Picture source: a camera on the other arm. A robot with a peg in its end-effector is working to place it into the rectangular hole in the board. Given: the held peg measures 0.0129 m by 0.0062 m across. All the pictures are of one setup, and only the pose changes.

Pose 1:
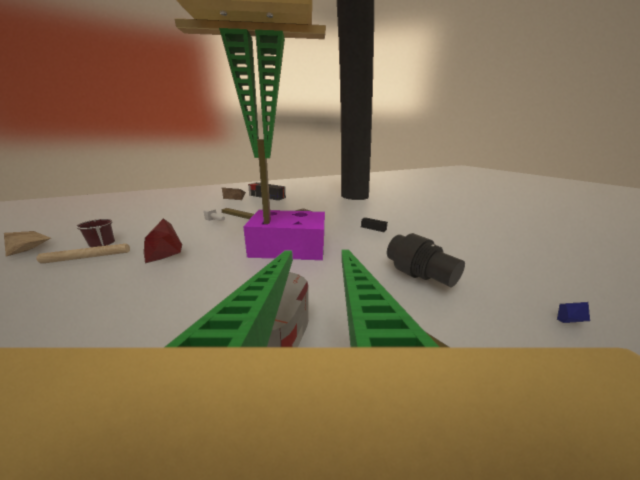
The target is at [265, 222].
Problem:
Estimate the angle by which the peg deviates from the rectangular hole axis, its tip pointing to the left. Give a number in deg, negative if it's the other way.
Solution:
0
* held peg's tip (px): [267, 221]
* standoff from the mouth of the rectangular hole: 0.5 mm

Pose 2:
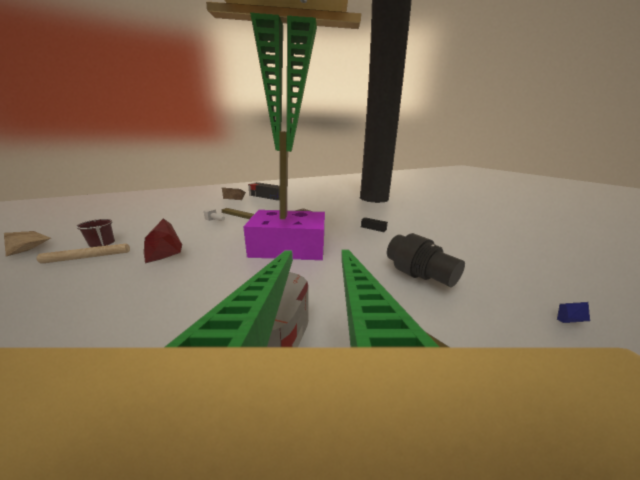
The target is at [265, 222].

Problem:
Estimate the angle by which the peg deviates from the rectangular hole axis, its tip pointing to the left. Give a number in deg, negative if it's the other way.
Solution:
+3
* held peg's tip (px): [283, 217]
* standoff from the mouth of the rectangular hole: 8.1 mm

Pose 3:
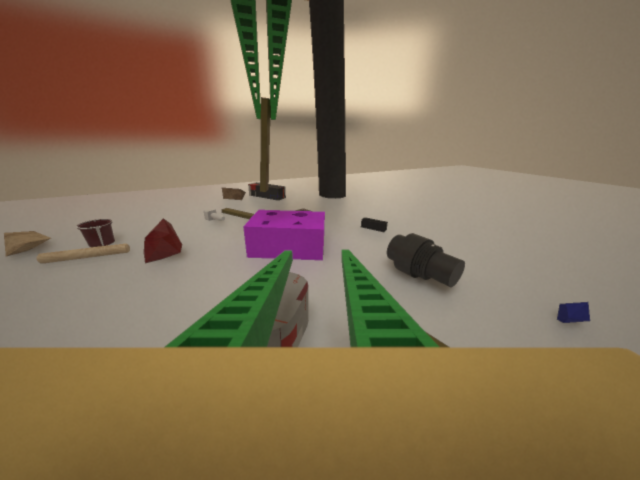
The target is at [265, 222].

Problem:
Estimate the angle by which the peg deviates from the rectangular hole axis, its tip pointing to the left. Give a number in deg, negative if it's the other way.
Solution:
+5
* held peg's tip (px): [264, 190]
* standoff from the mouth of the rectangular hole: 36.2 mm

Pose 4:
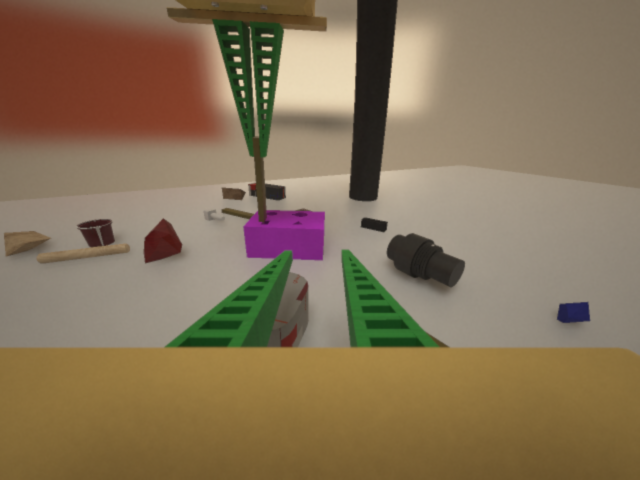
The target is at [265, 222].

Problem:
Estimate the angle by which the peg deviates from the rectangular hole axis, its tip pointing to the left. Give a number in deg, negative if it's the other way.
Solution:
+1
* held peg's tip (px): [262, 219]
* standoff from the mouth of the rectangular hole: 2.8 mm

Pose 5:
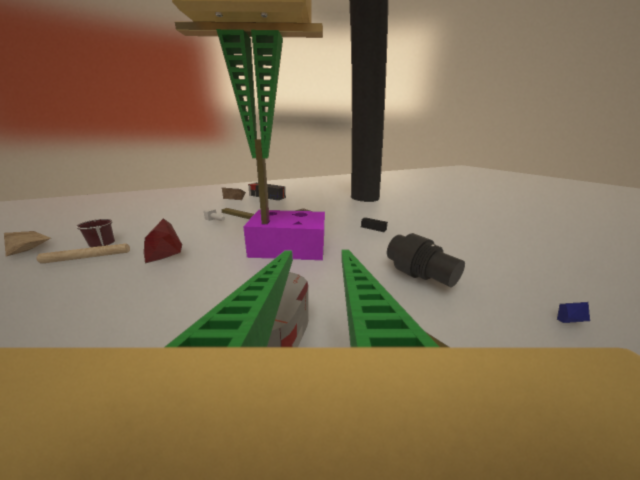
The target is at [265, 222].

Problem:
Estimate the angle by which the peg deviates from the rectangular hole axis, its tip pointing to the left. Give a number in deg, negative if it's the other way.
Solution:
0
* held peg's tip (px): [265, 222]
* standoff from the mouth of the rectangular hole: 0.2 mm
